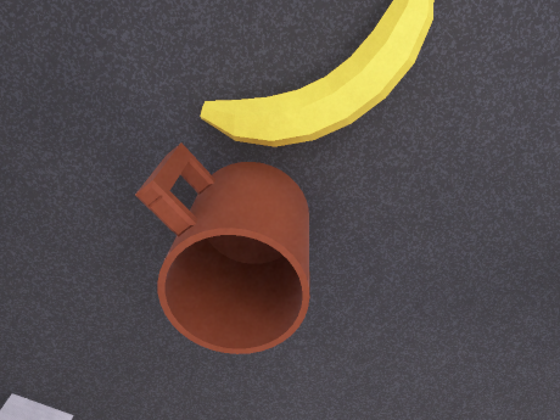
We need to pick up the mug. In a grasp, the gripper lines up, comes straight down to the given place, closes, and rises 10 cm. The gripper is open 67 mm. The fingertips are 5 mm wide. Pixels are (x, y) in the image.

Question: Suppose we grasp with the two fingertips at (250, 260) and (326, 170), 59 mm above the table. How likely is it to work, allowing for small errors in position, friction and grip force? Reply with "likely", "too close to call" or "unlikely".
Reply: likely
